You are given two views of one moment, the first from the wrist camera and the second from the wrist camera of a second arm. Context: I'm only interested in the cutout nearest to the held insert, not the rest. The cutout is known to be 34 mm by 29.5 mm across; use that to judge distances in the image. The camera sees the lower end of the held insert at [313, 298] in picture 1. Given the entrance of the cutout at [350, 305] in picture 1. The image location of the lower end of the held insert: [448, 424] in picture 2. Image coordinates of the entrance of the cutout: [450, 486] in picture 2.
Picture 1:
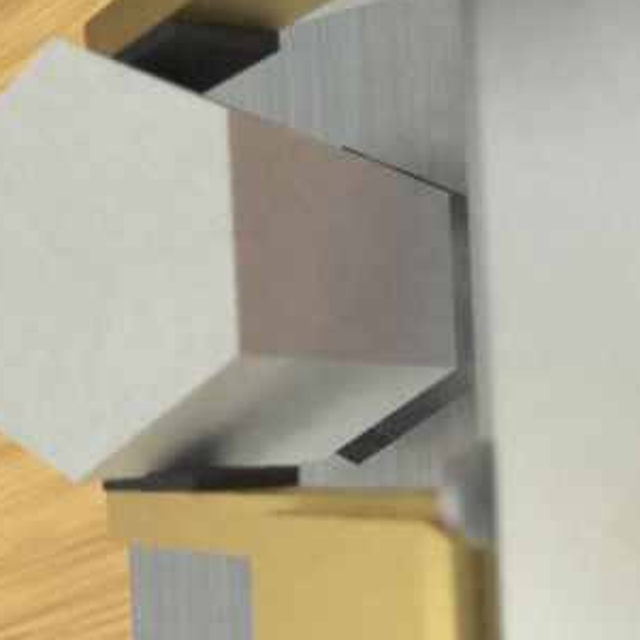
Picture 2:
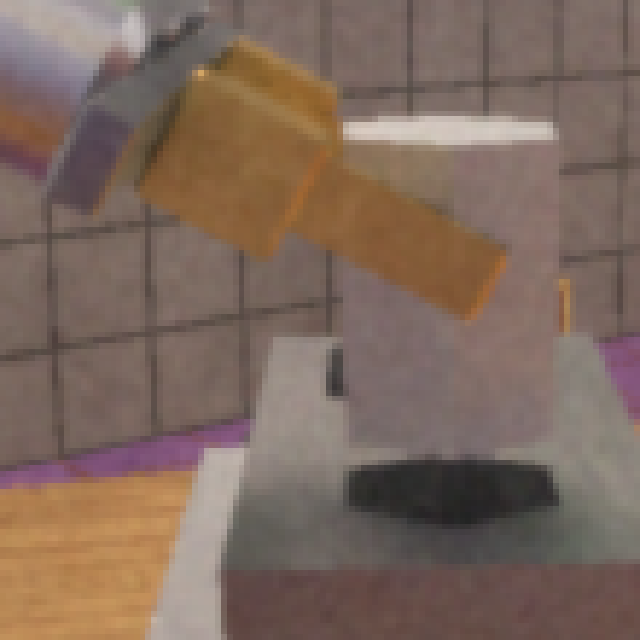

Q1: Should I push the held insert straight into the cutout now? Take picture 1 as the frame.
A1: Yes. It's lined up and straight, so slide it straight in.
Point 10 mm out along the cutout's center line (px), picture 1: [308, 299]
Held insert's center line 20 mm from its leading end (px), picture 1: [211, 282]
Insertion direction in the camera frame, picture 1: [0.60, -0.04, 0.80]
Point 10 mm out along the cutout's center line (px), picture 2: [450, 418]
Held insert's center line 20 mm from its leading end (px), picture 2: [448, 283]
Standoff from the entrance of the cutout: 9 mm
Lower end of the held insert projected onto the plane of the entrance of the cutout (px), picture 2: [449, 487]
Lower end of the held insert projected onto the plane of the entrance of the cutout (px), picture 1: [352, 304]
